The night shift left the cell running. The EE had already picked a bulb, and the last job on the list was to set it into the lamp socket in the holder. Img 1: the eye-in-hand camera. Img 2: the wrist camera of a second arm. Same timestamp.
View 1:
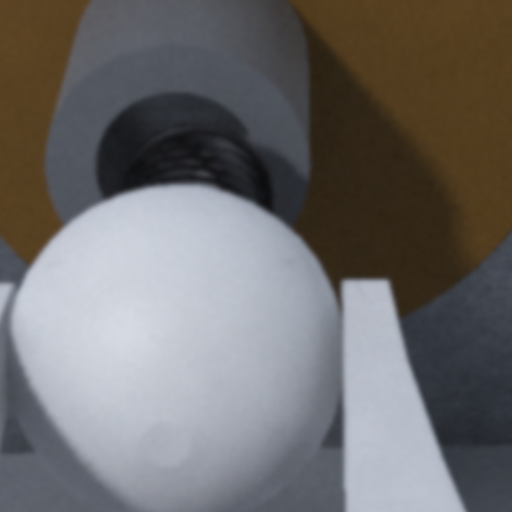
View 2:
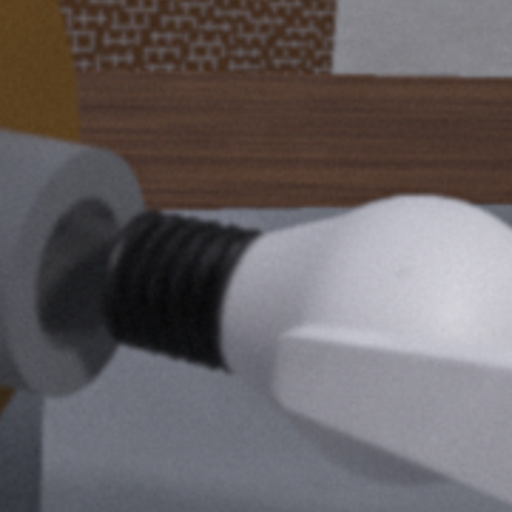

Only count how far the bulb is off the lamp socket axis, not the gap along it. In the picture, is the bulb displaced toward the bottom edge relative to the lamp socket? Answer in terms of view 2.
No

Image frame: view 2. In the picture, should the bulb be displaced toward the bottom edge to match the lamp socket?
Yes

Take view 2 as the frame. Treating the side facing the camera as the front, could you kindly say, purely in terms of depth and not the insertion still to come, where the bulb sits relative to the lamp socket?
Behind it

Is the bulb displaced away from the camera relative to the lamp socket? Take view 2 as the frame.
Yes

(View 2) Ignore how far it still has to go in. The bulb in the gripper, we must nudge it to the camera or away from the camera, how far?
To the camera, 2 mm.
